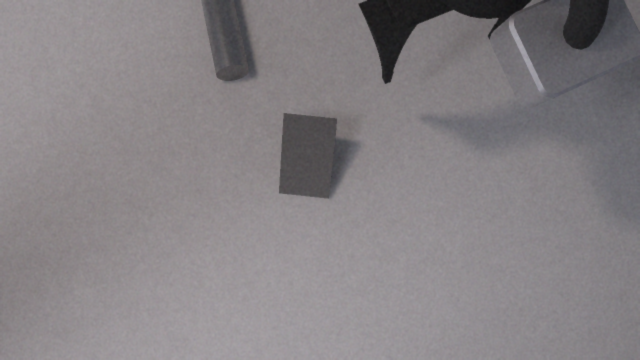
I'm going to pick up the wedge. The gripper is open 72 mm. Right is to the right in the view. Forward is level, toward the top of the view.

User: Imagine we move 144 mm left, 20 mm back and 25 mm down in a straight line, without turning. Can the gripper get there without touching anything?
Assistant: Yes.
